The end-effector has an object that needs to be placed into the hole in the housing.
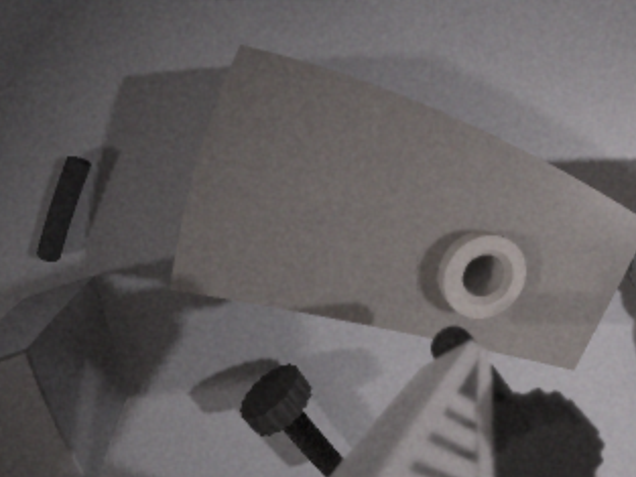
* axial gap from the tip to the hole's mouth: 10 mm
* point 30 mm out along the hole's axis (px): (564, 343)
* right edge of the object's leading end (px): (470, 339)

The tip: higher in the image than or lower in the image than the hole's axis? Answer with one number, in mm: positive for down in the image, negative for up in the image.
7

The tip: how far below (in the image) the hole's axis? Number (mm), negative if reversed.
7
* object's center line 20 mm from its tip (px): (491, 407)
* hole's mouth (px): (486, 278)
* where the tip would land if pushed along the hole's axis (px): (434, 321)

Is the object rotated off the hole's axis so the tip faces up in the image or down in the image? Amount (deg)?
1° up
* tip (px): (450, 344)
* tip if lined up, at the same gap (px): (508, 296)

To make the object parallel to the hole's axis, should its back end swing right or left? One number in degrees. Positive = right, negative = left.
2

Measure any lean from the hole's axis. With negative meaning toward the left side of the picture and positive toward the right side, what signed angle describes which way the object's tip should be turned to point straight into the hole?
-2°

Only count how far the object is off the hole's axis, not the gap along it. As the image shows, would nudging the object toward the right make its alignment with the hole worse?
No

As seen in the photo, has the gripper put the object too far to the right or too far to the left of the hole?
It has put it too far to the left.
